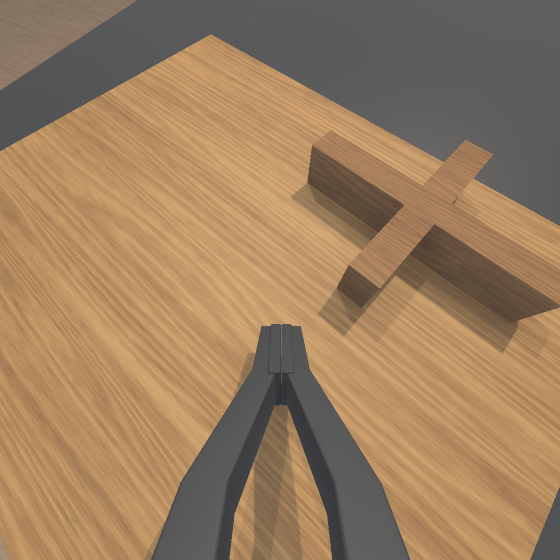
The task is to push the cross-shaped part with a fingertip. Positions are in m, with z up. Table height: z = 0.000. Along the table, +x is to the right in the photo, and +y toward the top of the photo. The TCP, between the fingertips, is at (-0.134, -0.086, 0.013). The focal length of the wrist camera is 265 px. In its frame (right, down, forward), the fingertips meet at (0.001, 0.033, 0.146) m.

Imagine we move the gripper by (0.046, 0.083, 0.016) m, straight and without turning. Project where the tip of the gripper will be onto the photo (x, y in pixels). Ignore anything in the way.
(355, 199)

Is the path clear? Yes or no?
No

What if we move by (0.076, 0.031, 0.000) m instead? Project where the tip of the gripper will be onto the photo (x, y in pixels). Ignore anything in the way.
(409, 286)

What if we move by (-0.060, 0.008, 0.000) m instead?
(173, 326)
